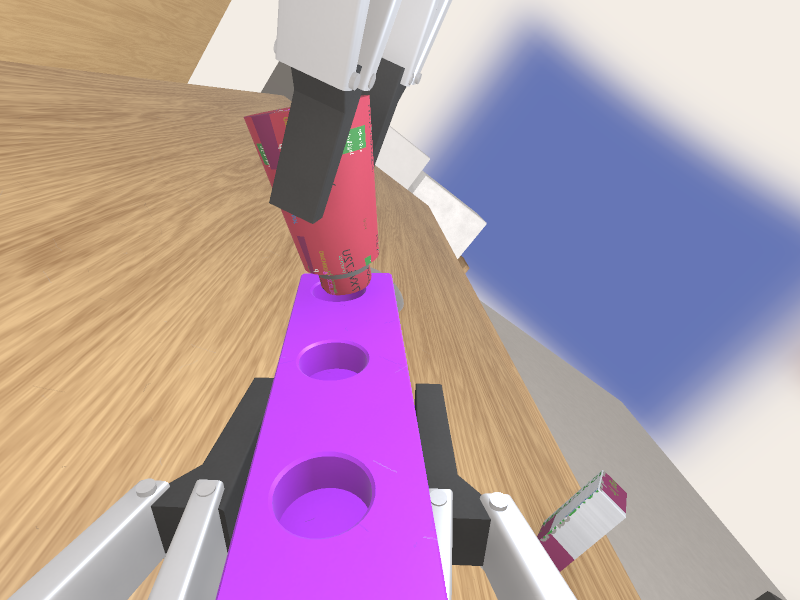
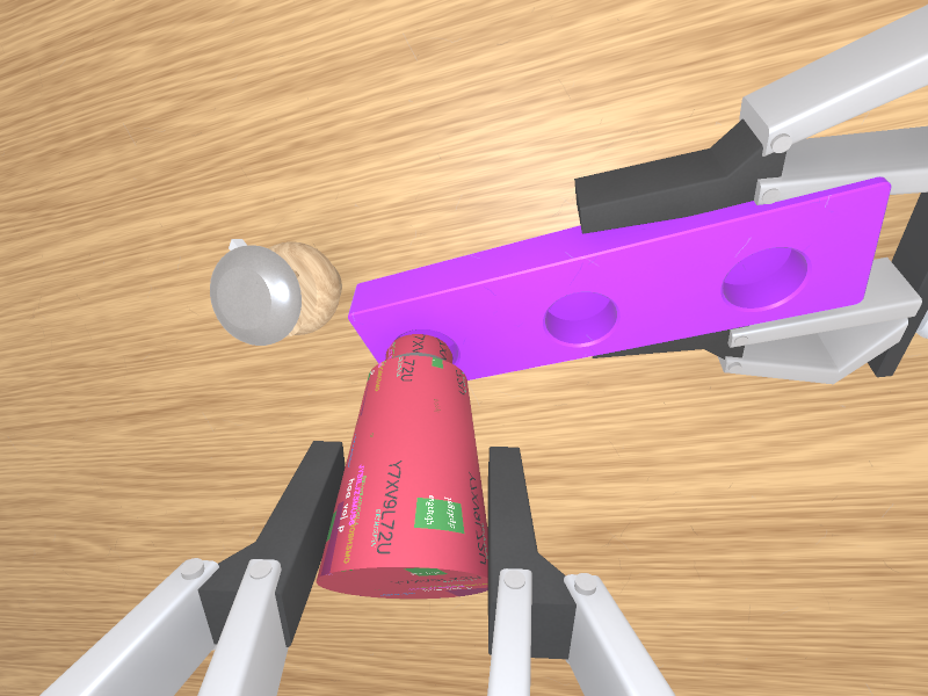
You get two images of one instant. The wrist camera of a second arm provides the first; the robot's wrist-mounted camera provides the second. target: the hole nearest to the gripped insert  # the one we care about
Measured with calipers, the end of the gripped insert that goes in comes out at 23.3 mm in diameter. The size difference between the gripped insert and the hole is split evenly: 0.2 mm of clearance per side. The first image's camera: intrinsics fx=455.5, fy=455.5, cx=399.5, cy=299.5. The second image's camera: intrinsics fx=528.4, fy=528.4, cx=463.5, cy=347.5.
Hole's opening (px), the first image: x=338, y=289
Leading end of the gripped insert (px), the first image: x=347, y=284
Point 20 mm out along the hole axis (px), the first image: x=337, y=248
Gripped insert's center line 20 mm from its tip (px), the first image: x=338, y=243
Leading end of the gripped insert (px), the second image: x=419, y=351
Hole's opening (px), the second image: x=425, y=354
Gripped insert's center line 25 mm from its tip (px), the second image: x=416, y=414
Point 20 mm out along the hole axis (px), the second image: x=420, y=397
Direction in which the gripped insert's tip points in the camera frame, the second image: [0.00, -0.83, 0.55]
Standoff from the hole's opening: 2.0 mm
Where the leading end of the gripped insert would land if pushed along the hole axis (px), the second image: x=420, y=346
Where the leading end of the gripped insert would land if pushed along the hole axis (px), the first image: x=347, y=288
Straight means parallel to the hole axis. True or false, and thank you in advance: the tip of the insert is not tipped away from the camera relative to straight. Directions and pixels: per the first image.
True
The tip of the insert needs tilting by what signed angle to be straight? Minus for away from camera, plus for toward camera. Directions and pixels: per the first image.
-2°
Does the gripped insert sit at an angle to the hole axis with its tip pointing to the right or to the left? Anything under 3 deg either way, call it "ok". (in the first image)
Right
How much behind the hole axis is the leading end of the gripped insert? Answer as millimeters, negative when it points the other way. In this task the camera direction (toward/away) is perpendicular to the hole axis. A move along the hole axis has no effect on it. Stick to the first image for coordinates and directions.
0.1
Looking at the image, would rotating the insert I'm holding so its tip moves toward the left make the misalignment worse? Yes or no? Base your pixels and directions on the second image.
Yes
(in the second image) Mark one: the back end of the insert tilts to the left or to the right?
right
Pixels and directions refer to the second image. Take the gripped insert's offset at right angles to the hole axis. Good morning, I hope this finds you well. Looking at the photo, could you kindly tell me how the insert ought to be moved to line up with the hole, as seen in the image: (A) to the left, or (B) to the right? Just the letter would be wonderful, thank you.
B
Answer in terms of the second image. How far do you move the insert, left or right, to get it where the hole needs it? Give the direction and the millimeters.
2.2 mm right
